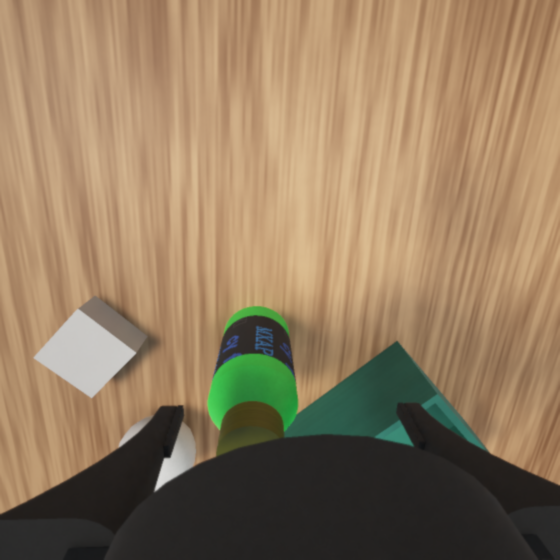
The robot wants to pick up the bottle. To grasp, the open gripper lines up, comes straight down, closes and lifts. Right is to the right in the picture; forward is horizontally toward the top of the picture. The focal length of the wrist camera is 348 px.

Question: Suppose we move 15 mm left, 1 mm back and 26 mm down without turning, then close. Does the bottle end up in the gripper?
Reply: No

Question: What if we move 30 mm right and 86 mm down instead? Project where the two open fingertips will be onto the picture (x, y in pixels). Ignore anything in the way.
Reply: (268, 309) and (394, 310)

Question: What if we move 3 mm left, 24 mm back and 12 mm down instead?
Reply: (187, 438) and (371, 436)
